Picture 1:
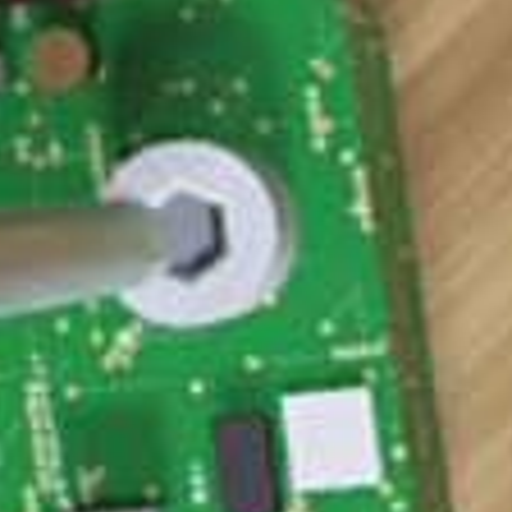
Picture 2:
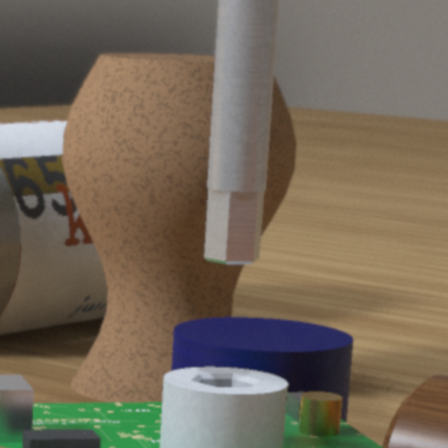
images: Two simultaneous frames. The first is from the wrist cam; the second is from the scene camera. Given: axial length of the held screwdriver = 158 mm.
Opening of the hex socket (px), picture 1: (183, 233)
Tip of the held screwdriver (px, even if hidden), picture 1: (137, 242)
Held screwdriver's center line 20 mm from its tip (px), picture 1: (74, 251)
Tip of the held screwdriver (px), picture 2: (231, 260)
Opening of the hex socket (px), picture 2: (225, 380)
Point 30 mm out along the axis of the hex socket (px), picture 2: (239, 166)
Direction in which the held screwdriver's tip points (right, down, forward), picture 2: [-0.04, 0.96, 0.27]
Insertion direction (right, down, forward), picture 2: [-0.04, 0.96, 0.27]
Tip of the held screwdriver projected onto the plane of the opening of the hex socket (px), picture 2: (224, 380)
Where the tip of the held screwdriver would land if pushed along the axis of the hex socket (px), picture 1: (182, 236)
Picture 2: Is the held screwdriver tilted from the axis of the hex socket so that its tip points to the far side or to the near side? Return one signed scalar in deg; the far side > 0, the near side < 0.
0.0
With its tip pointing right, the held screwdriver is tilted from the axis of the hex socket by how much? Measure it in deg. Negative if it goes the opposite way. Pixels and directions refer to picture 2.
0.0
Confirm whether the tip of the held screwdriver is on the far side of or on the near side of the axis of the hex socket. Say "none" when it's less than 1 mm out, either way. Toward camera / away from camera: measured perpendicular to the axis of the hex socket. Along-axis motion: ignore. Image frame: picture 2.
none
